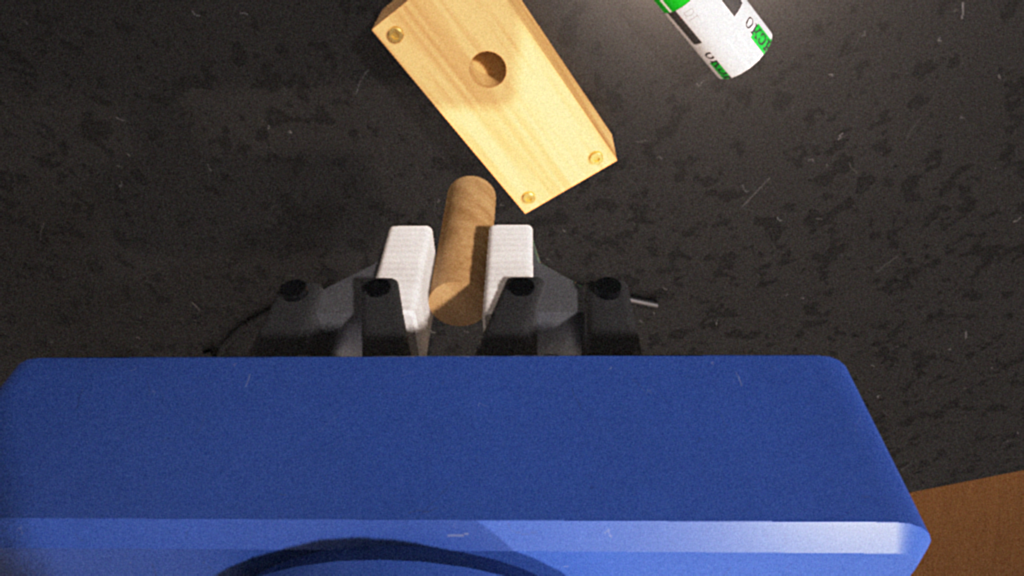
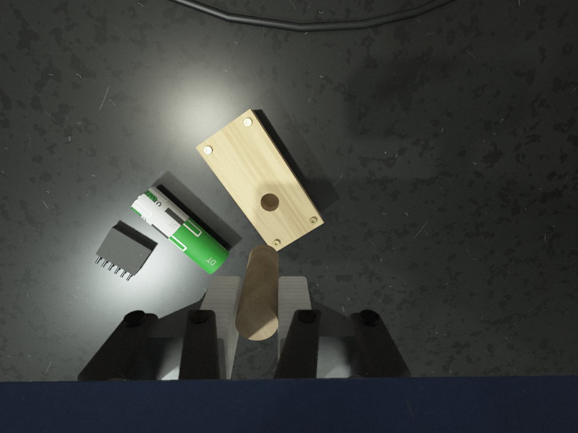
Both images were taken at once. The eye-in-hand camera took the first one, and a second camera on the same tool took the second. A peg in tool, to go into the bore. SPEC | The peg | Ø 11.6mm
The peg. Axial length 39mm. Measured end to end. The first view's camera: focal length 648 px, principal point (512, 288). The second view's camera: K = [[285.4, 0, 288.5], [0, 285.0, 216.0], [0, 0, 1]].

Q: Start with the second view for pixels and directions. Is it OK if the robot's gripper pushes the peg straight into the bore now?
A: Yes. It's lined up and straight, so slide it straight in.
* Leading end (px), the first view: (471, 196)
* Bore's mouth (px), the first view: (487, 69)
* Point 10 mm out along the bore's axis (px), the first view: (486, 82)
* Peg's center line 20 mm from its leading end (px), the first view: (465, 247)
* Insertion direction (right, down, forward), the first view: [0.02, -0.65, 0.76]
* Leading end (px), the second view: (263, 257)
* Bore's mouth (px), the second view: (269, 202)
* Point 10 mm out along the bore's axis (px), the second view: (269, 206)
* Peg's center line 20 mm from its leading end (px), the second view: (260, 285)
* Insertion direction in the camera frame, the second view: [-0.03, -0.32, 0.95]
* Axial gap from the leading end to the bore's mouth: 78.0 mm
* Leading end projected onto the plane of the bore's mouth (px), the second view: (270, 203)
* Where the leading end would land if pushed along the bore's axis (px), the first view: (487, 68)

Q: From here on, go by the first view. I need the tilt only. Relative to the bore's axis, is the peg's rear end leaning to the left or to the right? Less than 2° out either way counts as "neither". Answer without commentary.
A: neither

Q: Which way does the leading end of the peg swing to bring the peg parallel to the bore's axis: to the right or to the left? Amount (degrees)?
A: 0°
